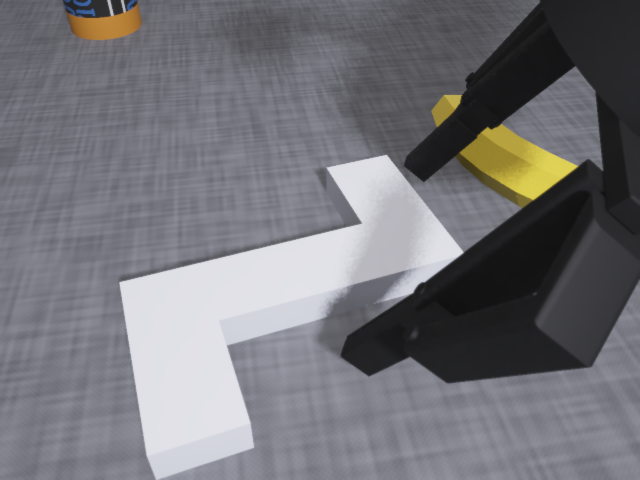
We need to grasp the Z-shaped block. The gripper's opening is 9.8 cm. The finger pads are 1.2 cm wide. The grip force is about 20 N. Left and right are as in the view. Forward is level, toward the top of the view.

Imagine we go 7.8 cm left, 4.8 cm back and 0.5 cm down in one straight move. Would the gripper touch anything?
Yes.
